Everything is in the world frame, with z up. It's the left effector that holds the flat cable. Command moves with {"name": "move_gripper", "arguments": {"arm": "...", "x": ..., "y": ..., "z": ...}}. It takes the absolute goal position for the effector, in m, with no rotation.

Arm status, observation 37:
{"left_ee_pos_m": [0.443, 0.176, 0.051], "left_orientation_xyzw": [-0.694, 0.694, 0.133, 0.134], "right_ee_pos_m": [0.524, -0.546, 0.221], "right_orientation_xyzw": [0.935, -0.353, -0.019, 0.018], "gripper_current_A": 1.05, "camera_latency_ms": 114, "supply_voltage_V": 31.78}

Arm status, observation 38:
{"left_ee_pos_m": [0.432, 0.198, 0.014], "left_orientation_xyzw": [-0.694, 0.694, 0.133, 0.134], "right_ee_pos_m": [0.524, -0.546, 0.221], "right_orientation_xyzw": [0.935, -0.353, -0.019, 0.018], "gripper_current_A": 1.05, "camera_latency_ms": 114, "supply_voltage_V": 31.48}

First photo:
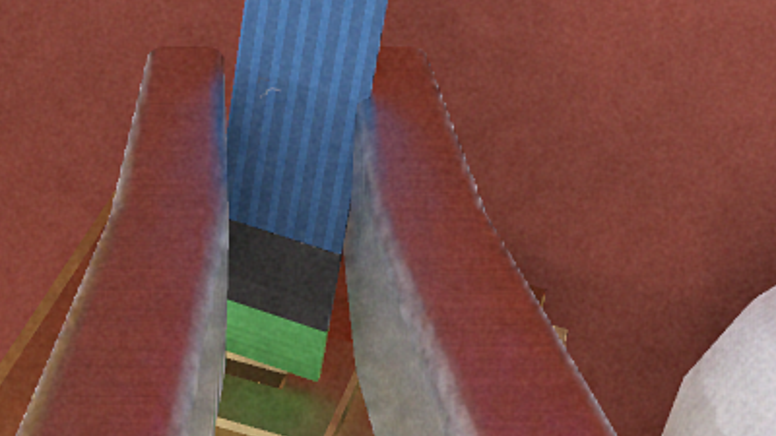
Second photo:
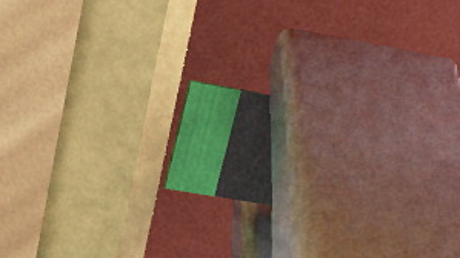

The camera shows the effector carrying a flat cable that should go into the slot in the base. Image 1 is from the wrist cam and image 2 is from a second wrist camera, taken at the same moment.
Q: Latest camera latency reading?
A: 114 ms
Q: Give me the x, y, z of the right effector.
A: [0.524, -0.546, 0.221]
